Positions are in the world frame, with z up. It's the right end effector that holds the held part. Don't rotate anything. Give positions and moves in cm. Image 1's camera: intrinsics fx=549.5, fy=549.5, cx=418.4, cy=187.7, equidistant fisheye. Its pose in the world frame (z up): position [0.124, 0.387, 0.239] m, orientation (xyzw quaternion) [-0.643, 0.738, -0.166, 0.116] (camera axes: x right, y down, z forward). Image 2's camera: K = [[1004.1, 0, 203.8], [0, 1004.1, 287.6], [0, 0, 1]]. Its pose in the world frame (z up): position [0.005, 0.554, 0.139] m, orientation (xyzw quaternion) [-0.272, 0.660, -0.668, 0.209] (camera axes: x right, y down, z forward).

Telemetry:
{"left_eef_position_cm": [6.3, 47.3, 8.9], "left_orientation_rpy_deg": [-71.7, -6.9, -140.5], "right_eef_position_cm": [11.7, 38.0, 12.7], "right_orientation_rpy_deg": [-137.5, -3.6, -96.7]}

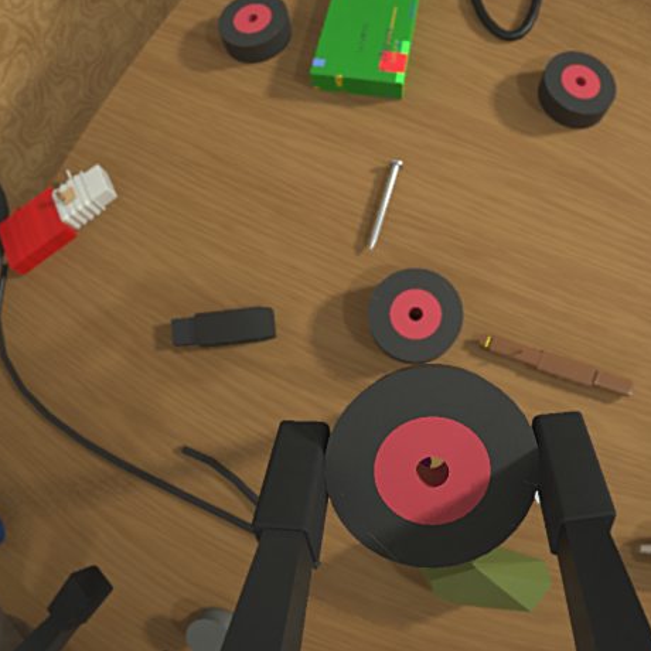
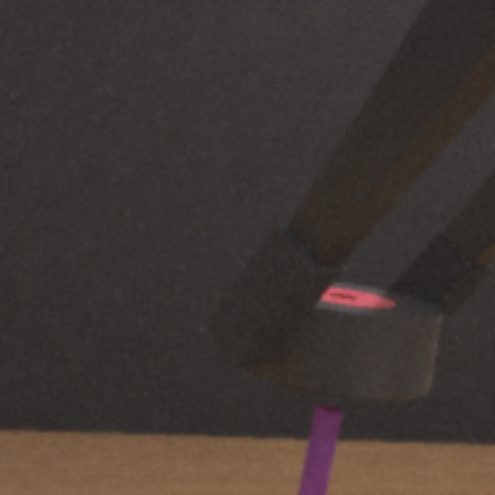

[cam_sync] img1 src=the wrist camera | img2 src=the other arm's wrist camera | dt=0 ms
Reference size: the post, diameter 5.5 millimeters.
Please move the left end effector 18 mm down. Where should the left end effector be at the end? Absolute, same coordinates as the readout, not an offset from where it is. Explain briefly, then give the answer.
Now at [6.3, 47.3, 8.9]
Move by [0.0, 0.0, -1.8]
x: 6.3 + 0.0 = 6.3
y: 47.3 + 0.0 = 47.3
z: 8.9 - 1.8 = 7.1
=> [6.3, 47.3, 7.1]
